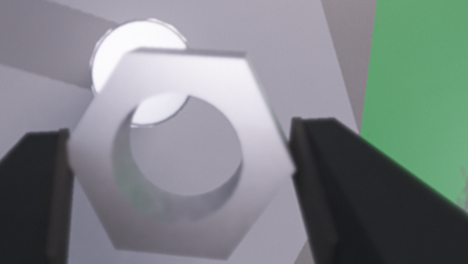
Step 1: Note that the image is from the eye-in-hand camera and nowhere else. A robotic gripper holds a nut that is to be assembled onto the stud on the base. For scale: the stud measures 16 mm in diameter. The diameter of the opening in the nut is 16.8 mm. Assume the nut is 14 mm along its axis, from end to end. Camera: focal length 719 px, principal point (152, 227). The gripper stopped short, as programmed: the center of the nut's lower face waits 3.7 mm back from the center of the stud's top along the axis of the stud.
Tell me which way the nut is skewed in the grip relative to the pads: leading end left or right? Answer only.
right
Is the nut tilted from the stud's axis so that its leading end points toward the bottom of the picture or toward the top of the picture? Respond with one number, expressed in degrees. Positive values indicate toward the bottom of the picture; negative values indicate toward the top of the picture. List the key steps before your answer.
Leading end at (187, 139)
10 mm back along its center line: (179, 154)
If it were straight, that would be at (191, 147)
The difference has a component of 6.6 px toward the bottom of the picture
At about 7.63 px/mm, that's 6.6 / 7.63 = 0.9 mm
Its back end leans asin(0.9 / 10) = 5° that way, so its leading end points toward the top of the picture
Answer: -5
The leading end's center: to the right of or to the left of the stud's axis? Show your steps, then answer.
Leading end at (187, 139), stud at (143, 73)
Gap along the axis ≈ 3.7 mm
Pushed straight on, it lands at (185, 136)
Its miss has a component of 43.0 px right
Scale that way ≈ 6.78 px/mm
Offset = 43.0 / 6.78 = 6.3 mm
Answer: right
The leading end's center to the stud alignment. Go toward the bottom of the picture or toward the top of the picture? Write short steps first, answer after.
Leading end at (187, 139), stud at (143, 73)
Gap along the axis ≈ 3.7 mm
Pushed straight on, it lands at (185, 136)
Its miss has a component of 63.2 px toward the bottom of the picture
Scale that way ≈ 6.86 px/mm
Offset = 63.2 / 6.86 = 9.2 mm
Answer: up
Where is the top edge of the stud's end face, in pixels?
(142, 22)
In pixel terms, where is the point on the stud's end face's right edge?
(192, 73)
